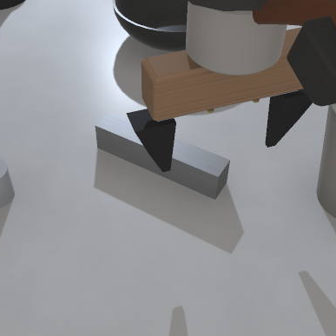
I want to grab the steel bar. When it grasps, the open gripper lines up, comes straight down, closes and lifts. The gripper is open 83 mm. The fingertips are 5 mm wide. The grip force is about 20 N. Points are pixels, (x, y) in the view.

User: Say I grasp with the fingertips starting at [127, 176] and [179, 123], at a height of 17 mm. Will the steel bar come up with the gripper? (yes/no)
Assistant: yes
